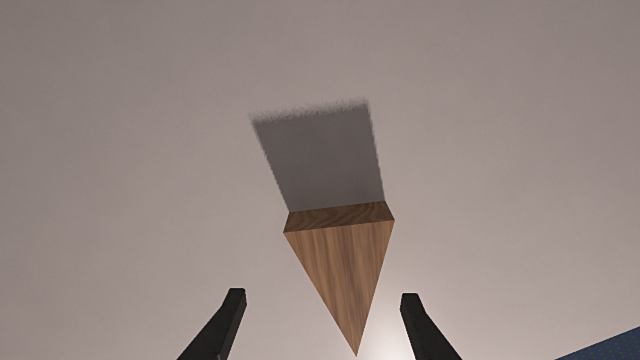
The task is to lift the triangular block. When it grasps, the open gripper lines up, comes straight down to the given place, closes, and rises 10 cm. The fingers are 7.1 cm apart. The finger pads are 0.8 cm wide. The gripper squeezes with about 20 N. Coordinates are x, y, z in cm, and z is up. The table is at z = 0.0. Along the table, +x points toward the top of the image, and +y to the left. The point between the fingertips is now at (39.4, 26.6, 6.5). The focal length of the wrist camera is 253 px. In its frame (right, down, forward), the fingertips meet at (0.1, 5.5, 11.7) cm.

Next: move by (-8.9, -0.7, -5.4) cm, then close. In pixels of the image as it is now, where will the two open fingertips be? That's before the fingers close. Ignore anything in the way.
(287, 330) and (378, 333)

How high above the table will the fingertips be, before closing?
1.1 cm

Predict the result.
It's held firmly, and lifts cleanly.
